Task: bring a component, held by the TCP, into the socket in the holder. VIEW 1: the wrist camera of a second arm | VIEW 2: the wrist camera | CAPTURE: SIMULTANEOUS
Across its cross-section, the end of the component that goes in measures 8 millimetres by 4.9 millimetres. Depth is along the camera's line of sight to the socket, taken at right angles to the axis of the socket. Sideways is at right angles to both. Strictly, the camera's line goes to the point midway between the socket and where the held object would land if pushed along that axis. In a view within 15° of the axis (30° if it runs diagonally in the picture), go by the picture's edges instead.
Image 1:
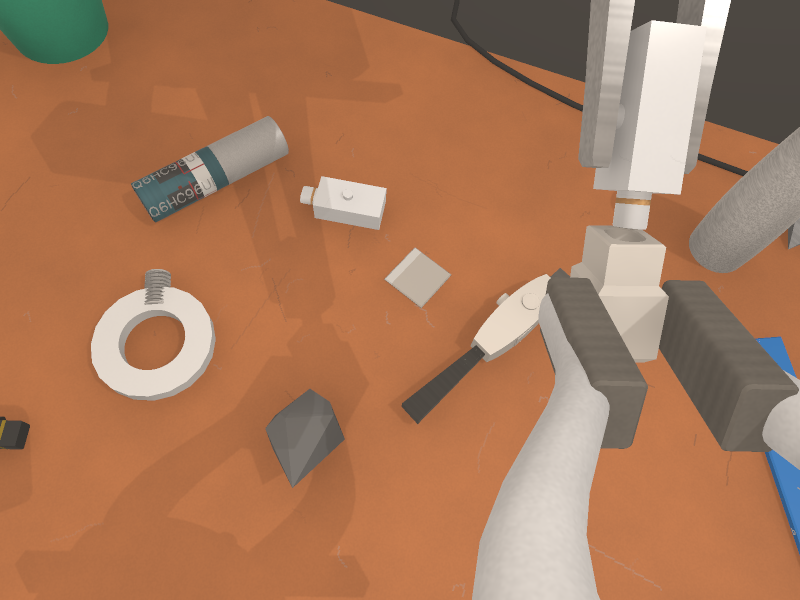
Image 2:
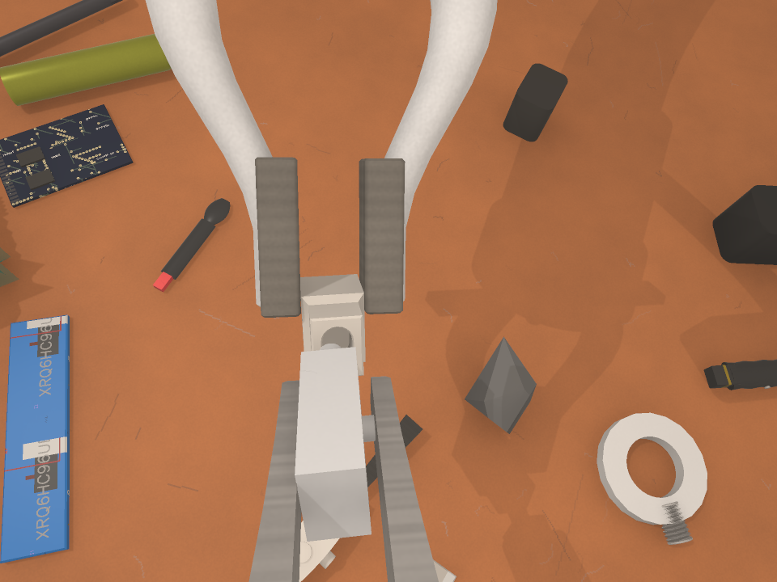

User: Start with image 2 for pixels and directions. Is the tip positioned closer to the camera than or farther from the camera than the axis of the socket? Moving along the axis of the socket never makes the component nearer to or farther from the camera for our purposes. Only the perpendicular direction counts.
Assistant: Farther

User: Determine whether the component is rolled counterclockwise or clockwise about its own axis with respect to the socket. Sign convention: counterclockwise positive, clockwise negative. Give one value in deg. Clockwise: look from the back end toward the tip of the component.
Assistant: 4

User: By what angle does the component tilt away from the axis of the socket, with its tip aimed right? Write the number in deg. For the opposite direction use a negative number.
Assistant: 5

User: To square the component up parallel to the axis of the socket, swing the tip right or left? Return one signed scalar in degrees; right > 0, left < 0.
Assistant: -5

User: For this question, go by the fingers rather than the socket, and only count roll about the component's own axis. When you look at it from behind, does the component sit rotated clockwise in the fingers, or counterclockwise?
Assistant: counterclockwise

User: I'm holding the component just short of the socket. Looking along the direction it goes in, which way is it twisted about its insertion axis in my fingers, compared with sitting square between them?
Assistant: Counterclockwise

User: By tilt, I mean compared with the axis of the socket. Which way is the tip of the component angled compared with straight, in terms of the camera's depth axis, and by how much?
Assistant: Toward the camera, 11°

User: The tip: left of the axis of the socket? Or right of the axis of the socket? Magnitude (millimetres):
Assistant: Left, 1.5 mm
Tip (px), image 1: [629, 227]
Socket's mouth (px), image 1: [624, 234]
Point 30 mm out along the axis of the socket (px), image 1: [651, 67]
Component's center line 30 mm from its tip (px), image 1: [652, 65]
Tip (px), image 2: [331, 358]
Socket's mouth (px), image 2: [337, 348]
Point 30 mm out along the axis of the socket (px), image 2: [353, 431]
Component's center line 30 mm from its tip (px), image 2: [334, 476]
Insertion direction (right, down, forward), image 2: [-0.17, -0.33, 0.93]
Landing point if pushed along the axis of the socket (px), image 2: [331, 356]
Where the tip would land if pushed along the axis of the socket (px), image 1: [628, 232]
